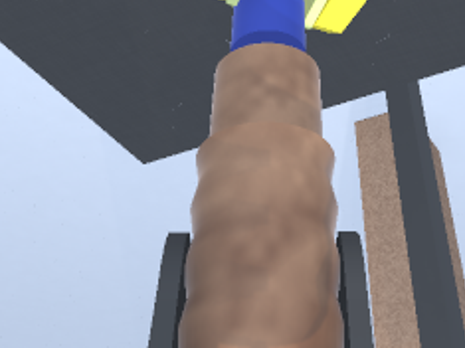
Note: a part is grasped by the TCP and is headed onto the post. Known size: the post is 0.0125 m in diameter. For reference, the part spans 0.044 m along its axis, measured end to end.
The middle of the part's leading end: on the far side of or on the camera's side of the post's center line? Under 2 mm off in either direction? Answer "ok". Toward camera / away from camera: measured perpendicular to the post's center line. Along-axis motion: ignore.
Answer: ok
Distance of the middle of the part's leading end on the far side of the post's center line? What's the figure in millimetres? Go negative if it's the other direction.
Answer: 0
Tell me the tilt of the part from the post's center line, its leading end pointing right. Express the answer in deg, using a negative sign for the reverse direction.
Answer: 0
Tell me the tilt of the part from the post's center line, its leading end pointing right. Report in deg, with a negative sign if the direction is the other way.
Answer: 0
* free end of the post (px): (268, 54)
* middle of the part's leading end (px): (267, 74)
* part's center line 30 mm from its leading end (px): (262, 299)
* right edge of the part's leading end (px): (319, 74)
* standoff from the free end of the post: 4 mm
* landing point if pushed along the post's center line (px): (268, 54)
